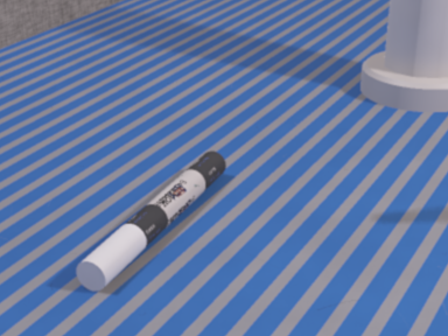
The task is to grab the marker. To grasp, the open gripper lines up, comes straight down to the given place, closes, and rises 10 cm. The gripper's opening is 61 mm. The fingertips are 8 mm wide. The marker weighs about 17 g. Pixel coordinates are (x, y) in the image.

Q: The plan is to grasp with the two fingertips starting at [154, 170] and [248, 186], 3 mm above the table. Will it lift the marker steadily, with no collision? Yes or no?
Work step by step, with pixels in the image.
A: Way in: clear.
The fingers overlap it by 13 mm from their tips.
Width at the pads: 15 mm
Once gripped, the pads press on it head-on.
Weight: about 17 g
Center of mass: [159, 213], 57 mm horizontally from the middle of where it's gripped
The pads can hold that.
Answer: Yes
